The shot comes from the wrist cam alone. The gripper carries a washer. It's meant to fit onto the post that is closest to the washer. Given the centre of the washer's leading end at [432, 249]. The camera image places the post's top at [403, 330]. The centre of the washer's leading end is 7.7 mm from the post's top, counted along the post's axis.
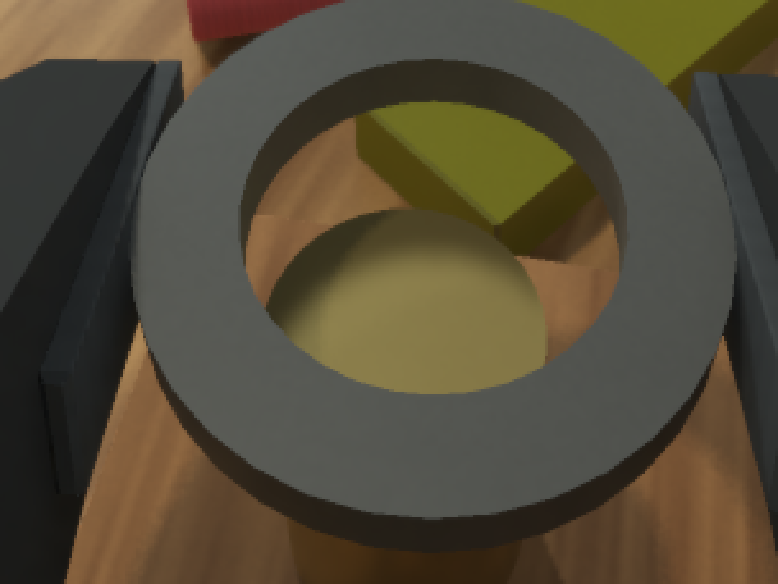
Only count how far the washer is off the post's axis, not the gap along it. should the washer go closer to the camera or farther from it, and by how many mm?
closer to the camera, 1.4 mm
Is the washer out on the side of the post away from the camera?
Yes
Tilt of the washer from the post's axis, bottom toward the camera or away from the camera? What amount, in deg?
0°
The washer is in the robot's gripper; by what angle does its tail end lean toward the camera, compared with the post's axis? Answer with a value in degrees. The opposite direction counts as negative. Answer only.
0
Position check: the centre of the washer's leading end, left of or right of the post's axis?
right
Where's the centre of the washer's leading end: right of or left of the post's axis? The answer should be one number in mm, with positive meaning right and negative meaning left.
+2.0
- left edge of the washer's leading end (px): [144, 250]
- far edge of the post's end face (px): [405, 208]
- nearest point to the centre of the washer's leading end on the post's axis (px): [403, 268]
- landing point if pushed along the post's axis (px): [431, 311]
